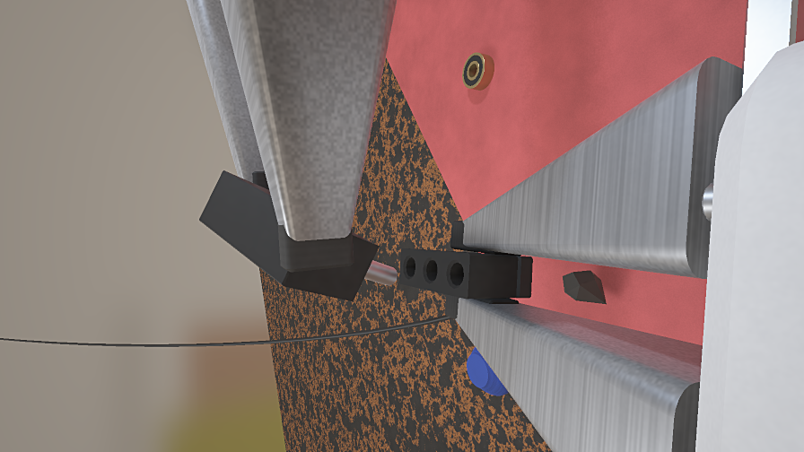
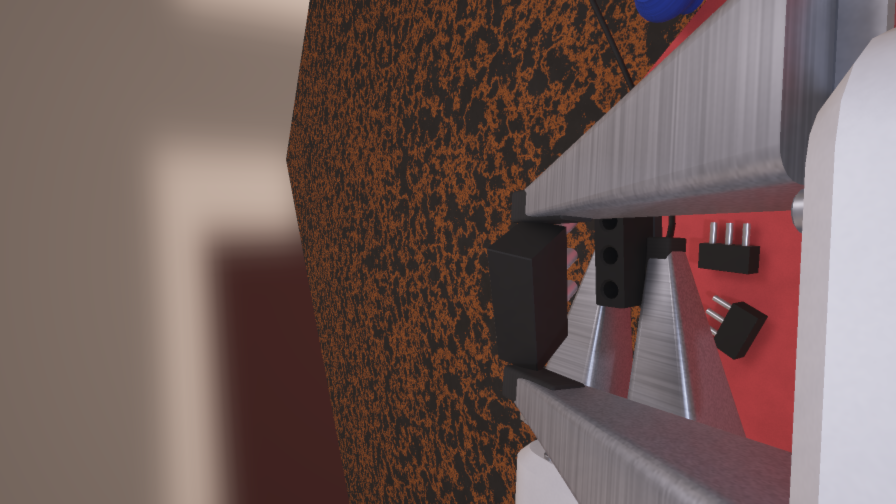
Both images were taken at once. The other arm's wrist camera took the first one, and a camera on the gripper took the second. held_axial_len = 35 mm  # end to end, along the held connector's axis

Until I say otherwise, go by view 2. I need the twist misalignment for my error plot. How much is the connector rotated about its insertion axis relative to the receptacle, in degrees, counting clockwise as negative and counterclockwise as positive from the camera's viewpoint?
-16°
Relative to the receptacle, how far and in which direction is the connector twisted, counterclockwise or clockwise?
It's twisted 16° clockwise.
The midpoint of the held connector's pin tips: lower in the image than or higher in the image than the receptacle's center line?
higher
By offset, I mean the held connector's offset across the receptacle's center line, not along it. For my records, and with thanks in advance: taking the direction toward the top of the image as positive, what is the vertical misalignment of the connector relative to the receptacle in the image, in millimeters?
+1 mm
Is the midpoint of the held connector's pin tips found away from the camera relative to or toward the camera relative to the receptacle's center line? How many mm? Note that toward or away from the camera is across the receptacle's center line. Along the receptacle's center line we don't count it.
3 mm toward
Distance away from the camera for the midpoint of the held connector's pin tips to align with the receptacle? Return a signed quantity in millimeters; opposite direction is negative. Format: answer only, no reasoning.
3
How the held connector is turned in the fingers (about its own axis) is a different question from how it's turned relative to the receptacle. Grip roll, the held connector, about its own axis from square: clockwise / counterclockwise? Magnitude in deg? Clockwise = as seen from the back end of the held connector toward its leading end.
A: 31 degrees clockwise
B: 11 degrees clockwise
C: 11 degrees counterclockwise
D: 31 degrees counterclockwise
B
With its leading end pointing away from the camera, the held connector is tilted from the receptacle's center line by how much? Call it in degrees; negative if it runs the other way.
11
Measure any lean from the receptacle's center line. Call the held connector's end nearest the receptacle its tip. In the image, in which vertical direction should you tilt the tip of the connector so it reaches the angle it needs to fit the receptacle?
Down
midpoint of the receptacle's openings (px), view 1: (430, 270)
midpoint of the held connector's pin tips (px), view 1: (359, 258)
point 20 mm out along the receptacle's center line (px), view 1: (368, 268)
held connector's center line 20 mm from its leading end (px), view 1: (304, 239)
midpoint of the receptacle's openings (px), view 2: (608, 255)
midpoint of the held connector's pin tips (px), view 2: (570, 254)
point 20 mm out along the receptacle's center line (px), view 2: (569, 259)
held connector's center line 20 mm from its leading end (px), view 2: (540, 285)
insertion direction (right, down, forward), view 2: [0.83, -0.05, 0.55]
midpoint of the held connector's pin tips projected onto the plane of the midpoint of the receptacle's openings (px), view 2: (614, 251)
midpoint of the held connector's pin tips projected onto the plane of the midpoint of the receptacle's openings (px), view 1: (427, 261)
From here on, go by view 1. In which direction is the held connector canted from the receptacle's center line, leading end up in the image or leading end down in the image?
down
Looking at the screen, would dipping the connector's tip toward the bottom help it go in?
No
